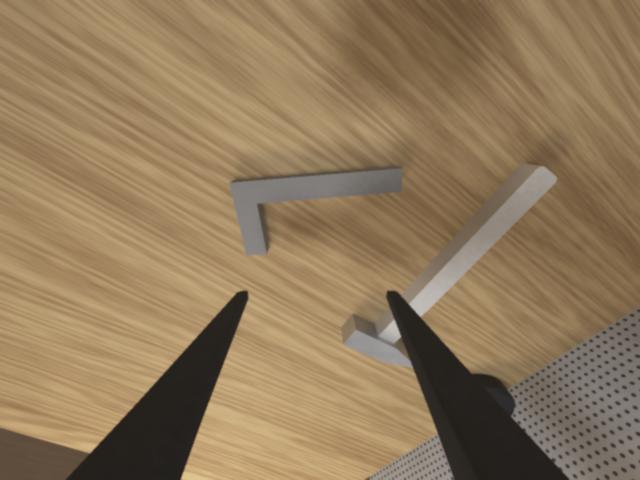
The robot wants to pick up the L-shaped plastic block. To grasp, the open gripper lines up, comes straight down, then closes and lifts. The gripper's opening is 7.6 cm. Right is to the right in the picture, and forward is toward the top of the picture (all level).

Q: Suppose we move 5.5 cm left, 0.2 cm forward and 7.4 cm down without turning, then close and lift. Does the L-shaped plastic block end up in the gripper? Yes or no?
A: Yes
